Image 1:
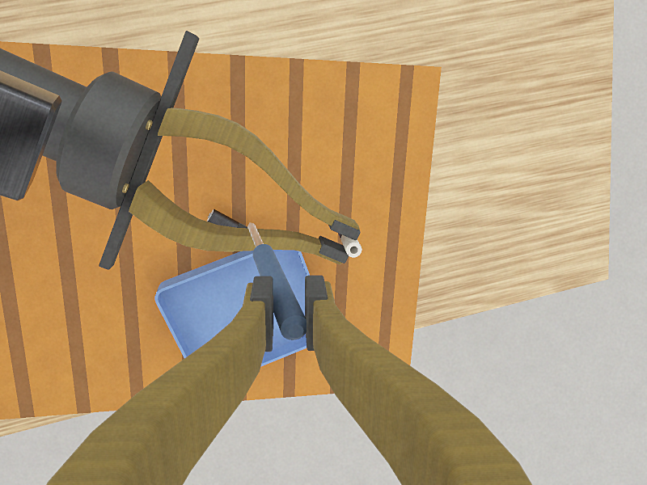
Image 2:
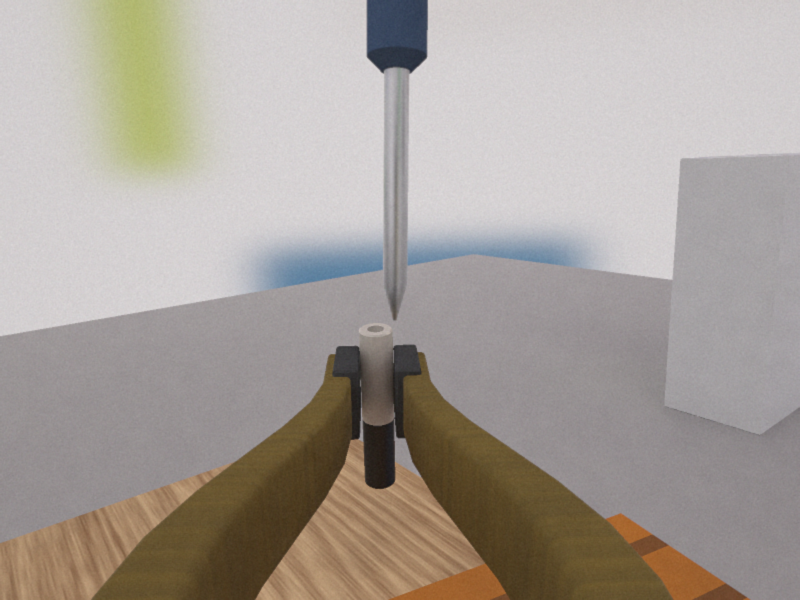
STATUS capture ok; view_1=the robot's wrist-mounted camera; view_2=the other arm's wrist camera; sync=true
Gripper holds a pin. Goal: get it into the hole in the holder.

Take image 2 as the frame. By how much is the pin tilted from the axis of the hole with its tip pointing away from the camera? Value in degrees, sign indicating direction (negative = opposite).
-14

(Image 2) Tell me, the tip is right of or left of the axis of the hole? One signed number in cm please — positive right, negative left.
+0.36

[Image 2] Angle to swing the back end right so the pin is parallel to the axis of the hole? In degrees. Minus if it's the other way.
-2

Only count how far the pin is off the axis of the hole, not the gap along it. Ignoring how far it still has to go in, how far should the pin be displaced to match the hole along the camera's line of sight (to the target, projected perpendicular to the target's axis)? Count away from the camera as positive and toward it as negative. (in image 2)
+57.6 mm

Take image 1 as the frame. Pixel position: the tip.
(250, 222)

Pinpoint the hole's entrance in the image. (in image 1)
(354, 250)

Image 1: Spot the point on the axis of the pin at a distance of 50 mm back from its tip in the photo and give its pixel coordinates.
(268, 266)

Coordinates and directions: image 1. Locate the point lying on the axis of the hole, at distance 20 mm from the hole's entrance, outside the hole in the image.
(359, 260)

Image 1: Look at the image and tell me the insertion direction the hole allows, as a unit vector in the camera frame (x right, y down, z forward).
[-0.06, -0.25, 0.97]

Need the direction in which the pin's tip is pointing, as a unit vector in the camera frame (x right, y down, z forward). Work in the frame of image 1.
[-0.27, -0.37, 0.89]

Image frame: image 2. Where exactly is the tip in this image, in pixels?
(394, 320)

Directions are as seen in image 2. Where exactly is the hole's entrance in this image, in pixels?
(375, 328)

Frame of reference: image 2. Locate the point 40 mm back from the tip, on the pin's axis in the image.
(397, 36)

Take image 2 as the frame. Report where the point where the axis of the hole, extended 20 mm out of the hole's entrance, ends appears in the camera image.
(373, 252)

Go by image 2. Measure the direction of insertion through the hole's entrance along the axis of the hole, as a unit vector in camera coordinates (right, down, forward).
[0.02, 0.94, 0.34]

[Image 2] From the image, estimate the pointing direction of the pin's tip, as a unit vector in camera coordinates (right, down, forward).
[-0.01, 0.99, 0.10]

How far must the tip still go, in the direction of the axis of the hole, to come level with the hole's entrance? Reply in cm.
2.56 cm

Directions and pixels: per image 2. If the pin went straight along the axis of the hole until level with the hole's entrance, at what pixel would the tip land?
(397, 466)

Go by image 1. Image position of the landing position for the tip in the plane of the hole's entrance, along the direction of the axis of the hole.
(253, 212)
